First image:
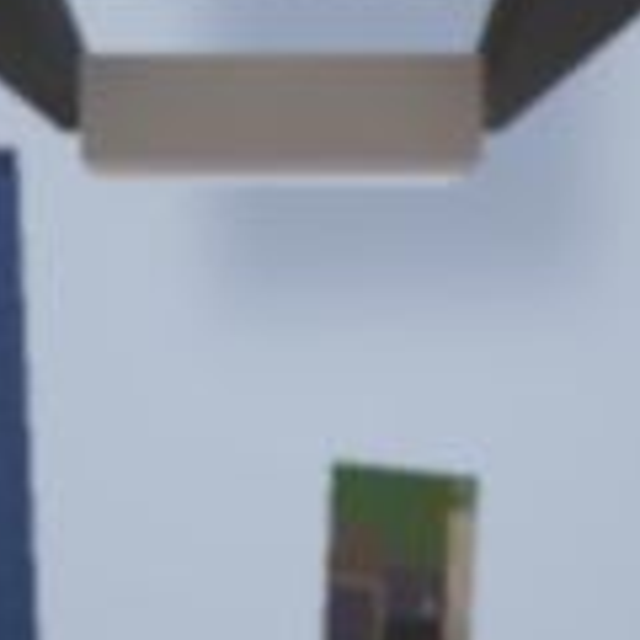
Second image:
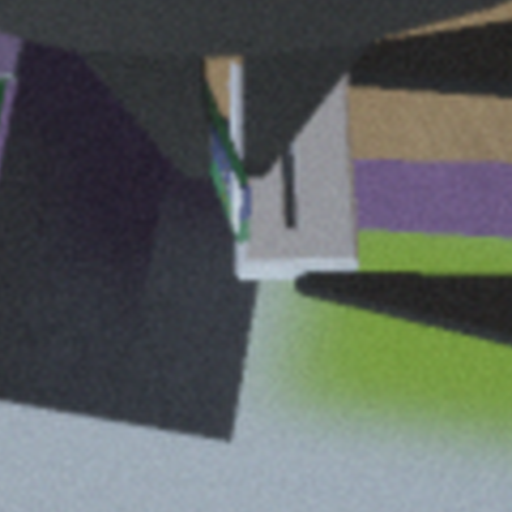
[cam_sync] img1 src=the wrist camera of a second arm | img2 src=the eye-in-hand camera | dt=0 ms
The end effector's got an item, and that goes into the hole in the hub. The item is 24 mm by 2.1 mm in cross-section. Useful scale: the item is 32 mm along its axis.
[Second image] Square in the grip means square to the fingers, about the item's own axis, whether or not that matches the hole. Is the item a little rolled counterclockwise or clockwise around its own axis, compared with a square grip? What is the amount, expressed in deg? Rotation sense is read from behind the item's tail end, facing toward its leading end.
20° counterclockwise
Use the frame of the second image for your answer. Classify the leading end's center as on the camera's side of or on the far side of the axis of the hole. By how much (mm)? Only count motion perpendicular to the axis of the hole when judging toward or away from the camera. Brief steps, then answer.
The second image: leading end at x=222, y=188, hole at x=288, y=178
The first image: leading end at x=404, y=469, hole at x=313, y=180
Let g be the gap along the axis, d the offset away from the second image's camera, and s the offset to the right in the second image
s ≈ -13.8 mm
In the second image it looks -5.9 mm out along the axis: 0.31 g + 0.95 d + 0.08 s = -5.9
In the first image it looks 46.0 mm out along the axis: 1.0 g - 0.01 d - 0.05 s = 46.0
Solving: g = 45.1 mm, d = -19.8 mm
So: 19.8 mm to the camera's side
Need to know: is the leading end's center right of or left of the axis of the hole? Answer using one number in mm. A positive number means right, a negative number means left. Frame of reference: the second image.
-13.8
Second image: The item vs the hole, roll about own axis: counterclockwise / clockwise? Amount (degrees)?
18° counterclockwise
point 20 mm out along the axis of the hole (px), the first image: x=313, y=319
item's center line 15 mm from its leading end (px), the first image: x=399, y=560
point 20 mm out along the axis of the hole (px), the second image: x=297, y=152
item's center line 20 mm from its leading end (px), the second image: x=221, y=152
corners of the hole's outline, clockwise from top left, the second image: x=280, y=130, x=292, y=130, x=297, y=228, x=285, y=228
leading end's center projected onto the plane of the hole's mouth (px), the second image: x=216, y=241
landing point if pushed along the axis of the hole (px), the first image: x=405, y=186
